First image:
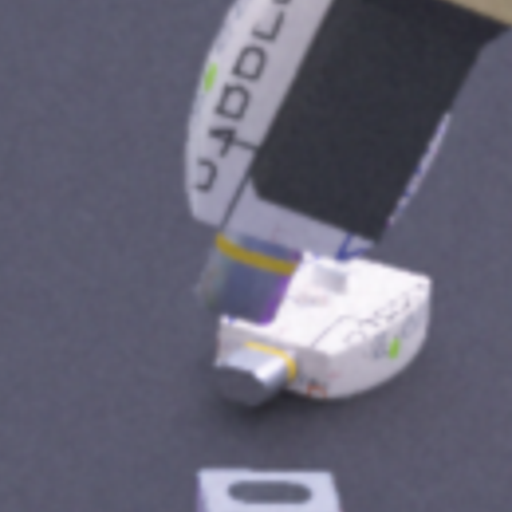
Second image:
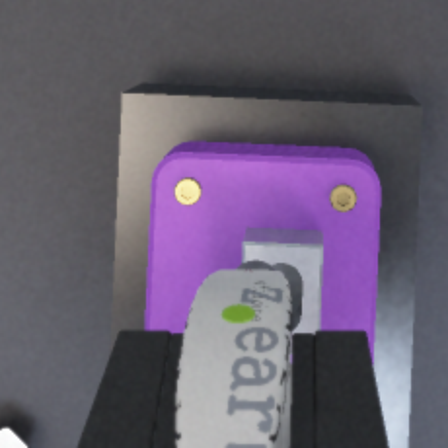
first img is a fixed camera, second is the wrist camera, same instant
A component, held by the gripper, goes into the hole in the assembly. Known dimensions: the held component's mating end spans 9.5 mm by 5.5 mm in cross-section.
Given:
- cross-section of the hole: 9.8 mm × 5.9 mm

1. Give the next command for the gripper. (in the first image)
Swing the component's rear end 18° to the left, pivoting on its tip. Turn it 2° clockwise, as seen from its rear end. Move the component 6 mm to the right and 3 mm away from the viewer. Then push it straight in.
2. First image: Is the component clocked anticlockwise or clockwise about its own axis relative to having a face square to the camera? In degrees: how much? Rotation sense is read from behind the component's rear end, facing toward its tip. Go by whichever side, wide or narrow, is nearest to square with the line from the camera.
Anticlockwise, 16°
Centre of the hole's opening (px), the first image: (270, 492)
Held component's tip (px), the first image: (233, 309)
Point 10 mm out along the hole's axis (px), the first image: (276, 411)
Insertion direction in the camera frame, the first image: [-0.07, 0.93, 0.36]
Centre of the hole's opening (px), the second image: (280, 299)
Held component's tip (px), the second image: (256, 294)
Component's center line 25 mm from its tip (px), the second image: (240, 426)
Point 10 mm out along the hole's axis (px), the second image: (279, 317)
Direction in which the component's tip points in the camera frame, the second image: [0.02, -0.29, 0.96]
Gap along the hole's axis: 23 mm
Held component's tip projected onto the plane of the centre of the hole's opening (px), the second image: (262, 254)
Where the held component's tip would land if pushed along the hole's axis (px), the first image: (219, 502)
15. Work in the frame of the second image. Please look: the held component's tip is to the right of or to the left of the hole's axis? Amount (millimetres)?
Left, 2 mm
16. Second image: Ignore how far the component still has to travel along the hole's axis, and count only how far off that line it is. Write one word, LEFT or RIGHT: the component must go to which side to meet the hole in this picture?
RIGHT
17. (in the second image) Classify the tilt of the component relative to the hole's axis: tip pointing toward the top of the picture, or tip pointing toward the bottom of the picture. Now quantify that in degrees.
Up, 18°
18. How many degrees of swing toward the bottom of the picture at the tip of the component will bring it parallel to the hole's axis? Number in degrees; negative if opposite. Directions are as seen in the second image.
18
